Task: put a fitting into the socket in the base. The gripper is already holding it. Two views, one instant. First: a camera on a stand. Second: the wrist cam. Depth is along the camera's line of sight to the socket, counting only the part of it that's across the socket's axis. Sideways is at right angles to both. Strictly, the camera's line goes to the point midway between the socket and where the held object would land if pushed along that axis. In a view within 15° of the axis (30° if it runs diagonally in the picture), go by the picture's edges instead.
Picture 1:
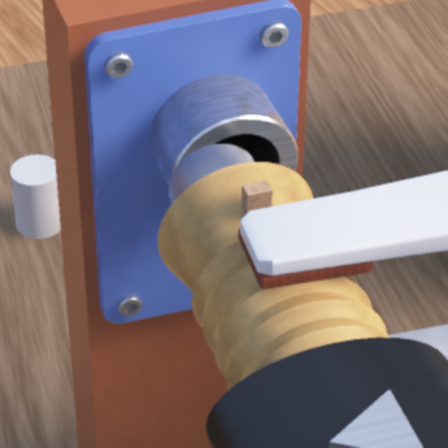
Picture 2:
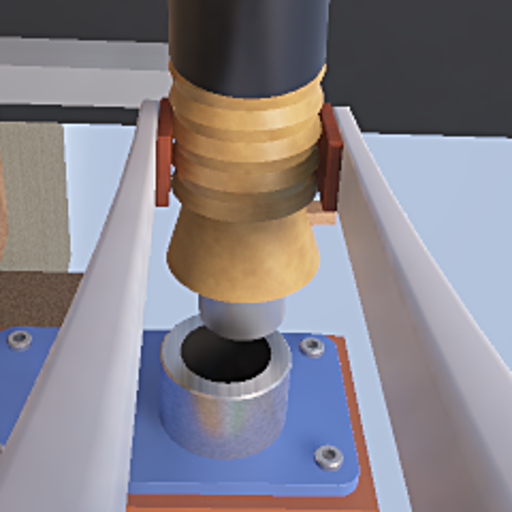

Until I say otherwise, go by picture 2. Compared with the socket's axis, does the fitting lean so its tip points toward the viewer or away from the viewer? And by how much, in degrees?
0°
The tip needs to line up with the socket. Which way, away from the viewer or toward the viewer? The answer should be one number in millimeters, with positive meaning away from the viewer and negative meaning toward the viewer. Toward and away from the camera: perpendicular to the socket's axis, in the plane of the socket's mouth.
-6.3
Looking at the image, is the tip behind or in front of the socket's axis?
Behind
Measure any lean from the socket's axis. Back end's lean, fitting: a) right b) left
b
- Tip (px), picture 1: (210, 177)
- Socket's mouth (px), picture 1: (235, 171)
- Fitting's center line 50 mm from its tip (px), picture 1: (316, 378)
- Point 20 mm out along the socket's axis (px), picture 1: (274, 238)
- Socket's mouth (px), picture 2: (225, 351)
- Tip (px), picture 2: (242, 313)
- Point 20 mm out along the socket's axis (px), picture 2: (231, 262)
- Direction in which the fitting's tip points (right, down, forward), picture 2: [-0.01, 0.91, 0.42]
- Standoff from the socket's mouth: 4.0 mm
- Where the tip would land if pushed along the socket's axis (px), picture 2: (241, 330)
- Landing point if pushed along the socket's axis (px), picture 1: (203, 164)
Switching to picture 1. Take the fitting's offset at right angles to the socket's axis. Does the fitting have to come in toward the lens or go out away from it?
out
